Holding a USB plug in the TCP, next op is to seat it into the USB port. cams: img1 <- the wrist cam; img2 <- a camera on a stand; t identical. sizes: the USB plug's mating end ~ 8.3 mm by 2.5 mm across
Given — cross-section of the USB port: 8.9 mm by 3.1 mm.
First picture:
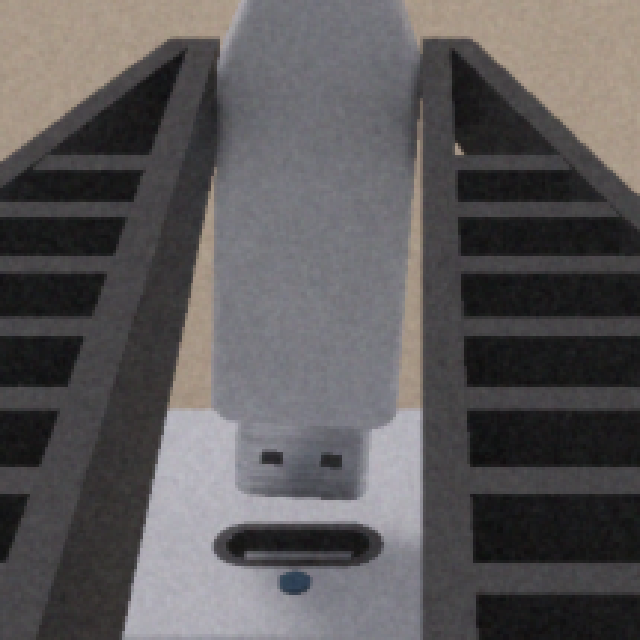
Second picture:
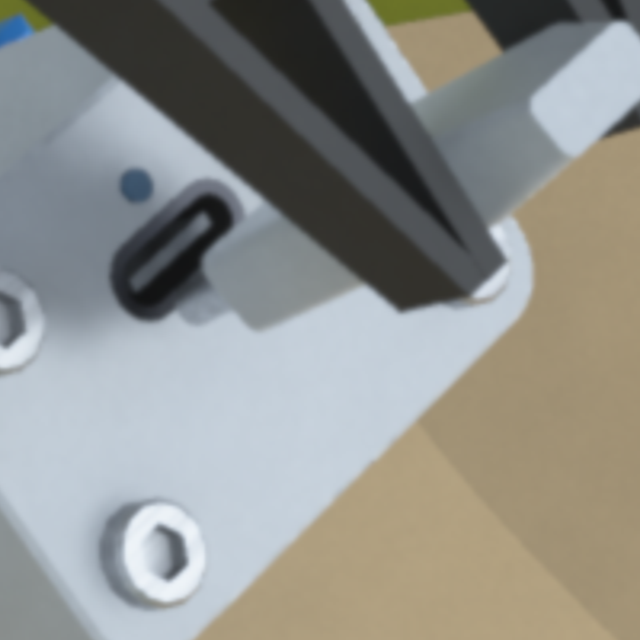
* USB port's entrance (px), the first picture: (298, 544)
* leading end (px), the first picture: (300, 487)
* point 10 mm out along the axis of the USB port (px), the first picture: (294, 403)
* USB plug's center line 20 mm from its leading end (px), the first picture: (313, 221)
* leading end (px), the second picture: (227, 273)
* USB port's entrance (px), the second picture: (178, 249)
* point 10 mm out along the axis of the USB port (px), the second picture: (288, 218)
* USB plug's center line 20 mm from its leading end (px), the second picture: (414, 180)
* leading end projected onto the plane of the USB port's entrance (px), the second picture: (198, 281)
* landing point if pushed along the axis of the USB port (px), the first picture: (301, 525)
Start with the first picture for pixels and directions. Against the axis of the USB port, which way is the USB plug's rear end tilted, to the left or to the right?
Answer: right
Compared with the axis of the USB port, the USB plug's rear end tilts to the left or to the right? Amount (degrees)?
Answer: right, 3 degrees
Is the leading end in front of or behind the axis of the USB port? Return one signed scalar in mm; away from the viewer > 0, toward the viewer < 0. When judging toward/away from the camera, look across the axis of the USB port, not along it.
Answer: 2.1
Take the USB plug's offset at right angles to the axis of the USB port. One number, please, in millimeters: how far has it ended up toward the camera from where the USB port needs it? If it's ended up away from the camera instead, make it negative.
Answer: -2.1 mm
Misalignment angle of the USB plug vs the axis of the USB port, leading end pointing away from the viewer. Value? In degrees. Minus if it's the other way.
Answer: 9
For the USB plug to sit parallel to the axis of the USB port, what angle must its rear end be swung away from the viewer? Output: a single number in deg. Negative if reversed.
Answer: 9
